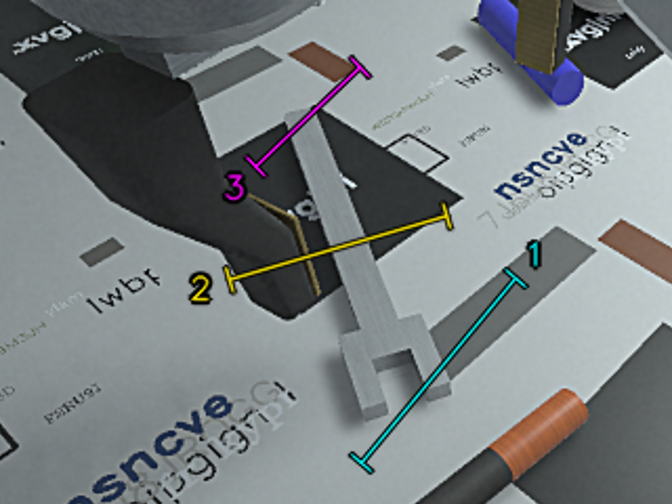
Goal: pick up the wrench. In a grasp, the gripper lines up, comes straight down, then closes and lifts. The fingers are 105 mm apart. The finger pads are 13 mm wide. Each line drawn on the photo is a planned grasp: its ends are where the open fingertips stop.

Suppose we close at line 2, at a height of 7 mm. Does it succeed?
Yes.
